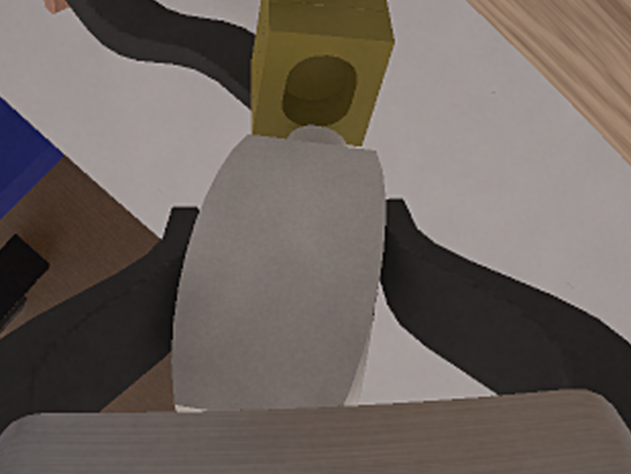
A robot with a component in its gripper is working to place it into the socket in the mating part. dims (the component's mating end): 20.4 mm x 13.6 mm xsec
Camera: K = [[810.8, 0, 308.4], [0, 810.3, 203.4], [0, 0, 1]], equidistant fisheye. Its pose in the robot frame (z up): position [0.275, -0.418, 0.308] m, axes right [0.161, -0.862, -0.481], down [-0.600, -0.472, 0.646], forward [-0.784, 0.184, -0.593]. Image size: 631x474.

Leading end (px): (317, 156)
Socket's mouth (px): (319, 92)
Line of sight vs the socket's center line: 45.4°
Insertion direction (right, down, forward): [-0.05, -0.80, 0.60]
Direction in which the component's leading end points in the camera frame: [0.16, -0.78, 0.60]
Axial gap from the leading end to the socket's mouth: 5.8 mm
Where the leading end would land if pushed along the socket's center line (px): (315, 136)
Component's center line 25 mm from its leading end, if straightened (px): (324, 251)
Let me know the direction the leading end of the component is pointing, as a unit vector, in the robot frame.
[0.02, 0.34, -0.94]
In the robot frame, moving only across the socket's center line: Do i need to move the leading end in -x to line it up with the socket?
No
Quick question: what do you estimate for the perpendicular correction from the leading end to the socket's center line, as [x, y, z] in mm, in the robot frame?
[13.5, 1.3, 0.8]
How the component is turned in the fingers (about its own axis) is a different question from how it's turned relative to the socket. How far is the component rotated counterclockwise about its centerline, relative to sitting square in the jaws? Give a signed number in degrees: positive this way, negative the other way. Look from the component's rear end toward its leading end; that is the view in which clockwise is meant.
-0.1
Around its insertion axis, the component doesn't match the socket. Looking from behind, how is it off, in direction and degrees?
Counter-clockwise by 8.7°
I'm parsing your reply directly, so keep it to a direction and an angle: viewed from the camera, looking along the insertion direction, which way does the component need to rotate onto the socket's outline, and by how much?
clockwise 8.7°
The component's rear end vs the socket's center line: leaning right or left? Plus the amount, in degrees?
12.3° left
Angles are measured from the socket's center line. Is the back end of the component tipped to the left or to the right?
left
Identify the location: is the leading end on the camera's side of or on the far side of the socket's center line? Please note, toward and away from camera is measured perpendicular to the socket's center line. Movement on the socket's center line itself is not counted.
Far side
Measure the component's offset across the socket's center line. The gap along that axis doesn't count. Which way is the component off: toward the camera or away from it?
Away from the camera, 13.5 mm.
